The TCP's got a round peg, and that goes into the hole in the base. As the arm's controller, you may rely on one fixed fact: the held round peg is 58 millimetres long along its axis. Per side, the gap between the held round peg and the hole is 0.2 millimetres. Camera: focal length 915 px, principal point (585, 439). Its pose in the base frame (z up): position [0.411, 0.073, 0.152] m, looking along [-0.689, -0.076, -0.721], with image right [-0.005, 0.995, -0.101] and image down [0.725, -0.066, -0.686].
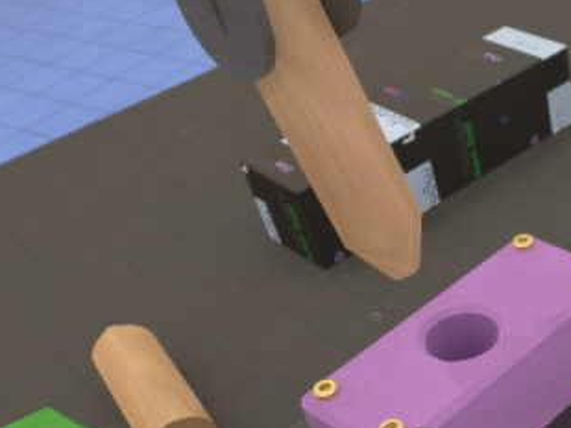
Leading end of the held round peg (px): (406, 271)
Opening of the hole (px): (460, 332)
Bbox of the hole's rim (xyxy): [423, 308, 497, 357]
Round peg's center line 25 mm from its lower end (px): (347, 159)
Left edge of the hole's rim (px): (423, 341)
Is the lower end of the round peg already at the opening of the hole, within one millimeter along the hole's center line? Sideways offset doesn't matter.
No
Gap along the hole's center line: 22.0 mm
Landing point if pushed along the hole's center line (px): (429, 351)
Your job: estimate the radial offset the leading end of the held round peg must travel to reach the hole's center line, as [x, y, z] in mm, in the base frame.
[-6.0, 6.4, 0.0]
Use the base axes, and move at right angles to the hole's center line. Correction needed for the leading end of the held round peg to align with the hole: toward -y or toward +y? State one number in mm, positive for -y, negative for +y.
-6.4
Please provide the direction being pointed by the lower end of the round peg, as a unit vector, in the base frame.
[0.18, 0.25, -0.95]
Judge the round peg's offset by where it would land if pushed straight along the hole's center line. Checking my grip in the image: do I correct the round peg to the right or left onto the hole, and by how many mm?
Right, 7.9 mm
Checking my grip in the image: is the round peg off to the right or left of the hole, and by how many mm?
Left, 7.9 mm
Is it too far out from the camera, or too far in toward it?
Too far in toward the camera, 4.0 mm.
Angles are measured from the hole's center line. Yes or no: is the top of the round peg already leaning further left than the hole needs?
yes
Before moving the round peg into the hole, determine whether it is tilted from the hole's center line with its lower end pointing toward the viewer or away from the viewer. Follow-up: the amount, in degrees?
14.2 degrees toward
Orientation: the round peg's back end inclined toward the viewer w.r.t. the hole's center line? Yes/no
No
